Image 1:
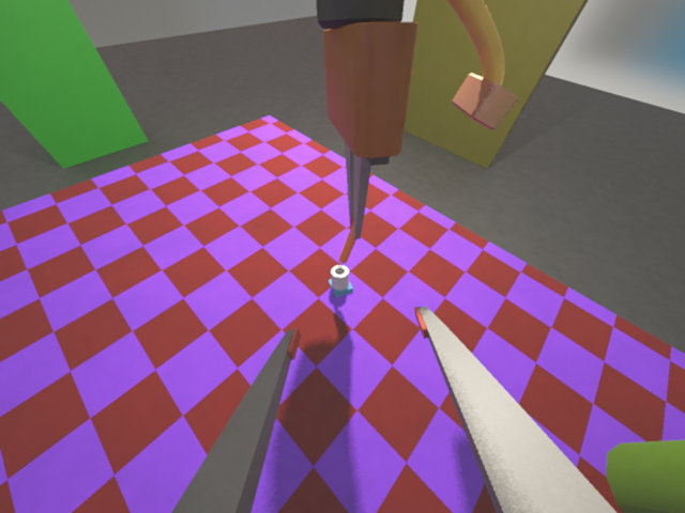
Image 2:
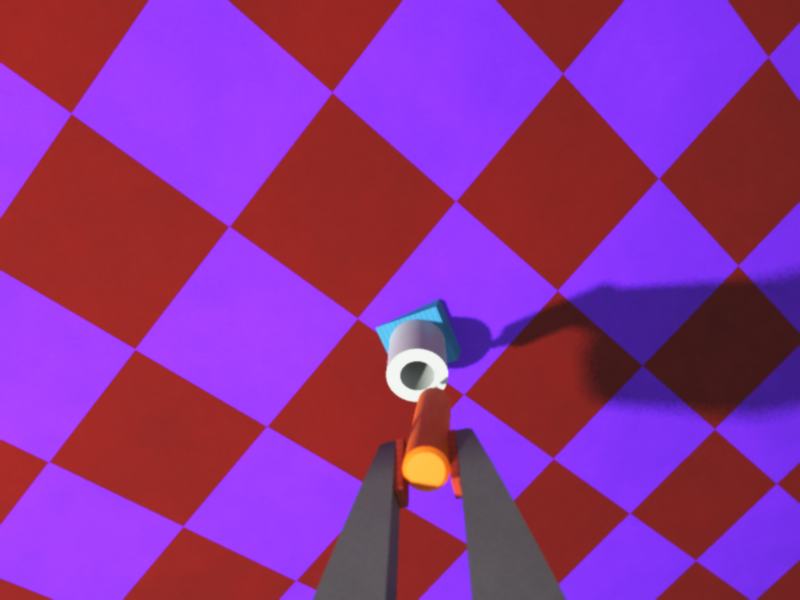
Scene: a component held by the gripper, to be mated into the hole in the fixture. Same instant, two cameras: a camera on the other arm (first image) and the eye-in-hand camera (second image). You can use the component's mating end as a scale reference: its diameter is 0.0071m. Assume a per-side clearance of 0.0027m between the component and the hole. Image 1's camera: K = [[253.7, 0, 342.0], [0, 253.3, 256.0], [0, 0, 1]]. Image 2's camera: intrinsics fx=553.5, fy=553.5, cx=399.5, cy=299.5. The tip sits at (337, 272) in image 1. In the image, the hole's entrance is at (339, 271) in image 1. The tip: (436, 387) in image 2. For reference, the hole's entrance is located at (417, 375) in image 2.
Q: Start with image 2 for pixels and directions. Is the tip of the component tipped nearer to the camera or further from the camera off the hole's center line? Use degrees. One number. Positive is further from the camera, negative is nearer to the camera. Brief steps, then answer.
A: If it were straight, the component would be seen about 34° from end-on
It's seen about 14° from end-on
Its rear end leans 34 - 14 = 20° nearer to the camera, so its tip points further from the camera
Answer: +20
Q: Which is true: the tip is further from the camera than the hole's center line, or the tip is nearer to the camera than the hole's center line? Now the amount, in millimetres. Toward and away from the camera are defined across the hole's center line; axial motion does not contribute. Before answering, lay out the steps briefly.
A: Image 2: tip at (436, 387), hole at (417, 375)
Image 1: tip at (337, 272), hole at (339, 271)
Let g be the gap along the axis, d the offset away from image 2's camera, and s the offset to the right in image 2
s ≈ 6.6 mm
In image 2 it looks 4.0 mm out along the axis: 0.54 g + 0.84 d - 0.03 s = 4.0
In image 1 it looks -2.0 mm out along the axis: 0.72 g + 0.02 d - 0.69 s = -2.0
Solving: g = 3.5 mm, d = 2.8 mm
Answer: further, 2.8 mm
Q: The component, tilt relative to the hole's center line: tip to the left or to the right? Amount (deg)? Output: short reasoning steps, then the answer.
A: Tip at (436, 387)
50 mm back along its center line: (430, 434)
If it were straight, that would be at (441, 490)
The difference has a component of 9.9 px to the left
At about 3.72 px/mm, that's 9.9 / 3.72 = 2.7 mm
Its rear end leans asin(2.7 / 50) = 3° that way, so its tip points to the right
Answer: right, 3°
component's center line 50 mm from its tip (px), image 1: (351, 240)
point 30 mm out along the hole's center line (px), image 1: (339, 252)
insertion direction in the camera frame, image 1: [0.02, 0.76, 0.65]
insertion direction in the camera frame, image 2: [0.03, -0.42, 0.91]
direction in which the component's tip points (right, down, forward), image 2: [0.09, -0.09, 0.99]
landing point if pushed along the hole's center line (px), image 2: (435, 381)
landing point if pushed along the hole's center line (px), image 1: (337, 274)
